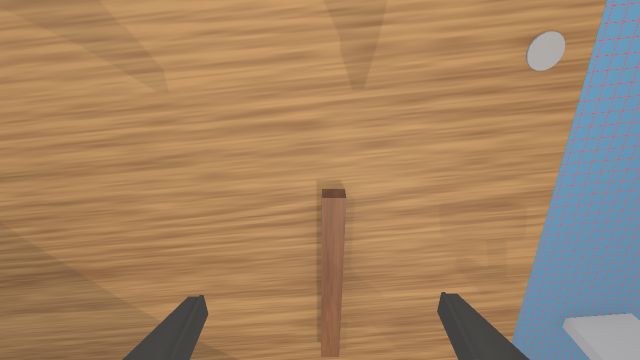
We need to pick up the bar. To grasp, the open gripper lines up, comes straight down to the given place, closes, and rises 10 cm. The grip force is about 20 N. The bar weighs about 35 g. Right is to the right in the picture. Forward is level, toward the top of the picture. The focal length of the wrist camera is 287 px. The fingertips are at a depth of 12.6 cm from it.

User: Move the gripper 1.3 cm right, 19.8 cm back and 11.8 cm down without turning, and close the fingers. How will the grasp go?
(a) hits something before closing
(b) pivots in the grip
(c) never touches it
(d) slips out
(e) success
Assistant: e

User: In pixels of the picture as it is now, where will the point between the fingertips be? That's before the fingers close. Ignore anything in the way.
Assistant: (332, 344)

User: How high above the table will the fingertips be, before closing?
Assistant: 0.3 cm

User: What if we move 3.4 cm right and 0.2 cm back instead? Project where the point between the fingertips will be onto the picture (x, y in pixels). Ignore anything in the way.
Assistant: (398, 305)

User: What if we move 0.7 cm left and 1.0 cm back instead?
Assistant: (306, 319)
